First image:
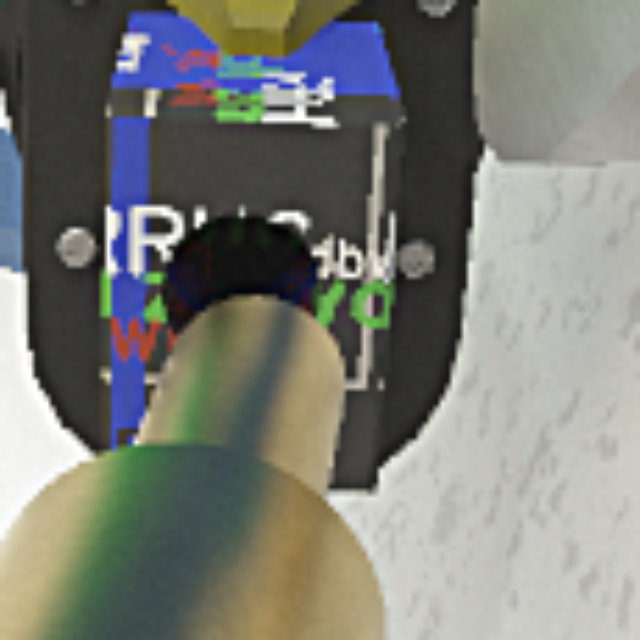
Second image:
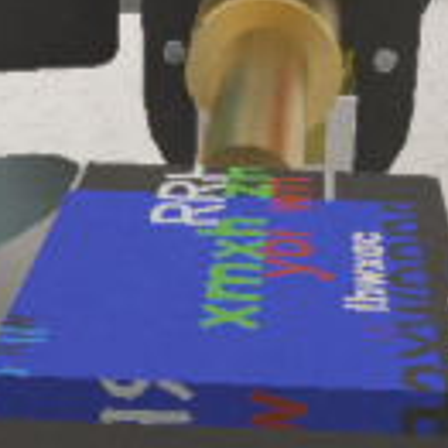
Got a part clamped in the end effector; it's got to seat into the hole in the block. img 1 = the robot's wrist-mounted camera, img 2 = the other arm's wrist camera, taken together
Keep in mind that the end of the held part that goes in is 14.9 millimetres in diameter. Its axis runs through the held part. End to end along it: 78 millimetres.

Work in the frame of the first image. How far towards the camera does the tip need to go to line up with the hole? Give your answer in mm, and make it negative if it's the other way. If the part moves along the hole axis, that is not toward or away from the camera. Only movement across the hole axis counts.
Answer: -1.1

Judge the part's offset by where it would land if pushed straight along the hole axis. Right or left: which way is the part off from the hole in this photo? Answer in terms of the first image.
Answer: It's off to the right.

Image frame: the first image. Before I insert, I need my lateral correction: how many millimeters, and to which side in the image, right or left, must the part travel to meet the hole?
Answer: 1.3 mm, left

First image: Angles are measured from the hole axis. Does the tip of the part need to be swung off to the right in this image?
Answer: No.

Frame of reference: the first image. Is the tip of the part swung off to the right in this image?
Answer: Yes.

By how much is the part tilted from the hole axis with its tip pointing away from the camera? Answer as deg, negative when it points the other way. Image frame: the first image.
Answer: 0

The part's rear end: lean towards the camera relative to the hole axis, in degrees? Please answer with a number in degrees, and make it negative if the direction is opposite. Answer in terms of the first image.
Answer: 0
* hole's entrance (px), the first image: (241, 292)
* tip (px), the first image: (256, 382)
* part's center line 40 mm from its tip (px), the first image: (193, 600)
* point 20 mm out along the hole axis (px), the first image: (240, 364)
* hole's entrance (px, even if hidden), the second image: (242, 276)
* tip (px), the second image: (245, 196)
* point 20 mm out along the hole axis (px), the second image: (251, 209)
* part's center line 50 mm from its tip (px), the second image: (265, 57)
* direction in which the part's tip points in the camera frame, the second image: [-0.02, 0.54, -0.84]
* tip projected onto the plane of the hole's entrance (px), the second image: (232, 286)
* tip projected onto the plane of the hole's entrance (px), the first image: (255, 281)

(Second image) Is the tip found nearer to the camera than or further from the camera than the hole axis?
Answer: further
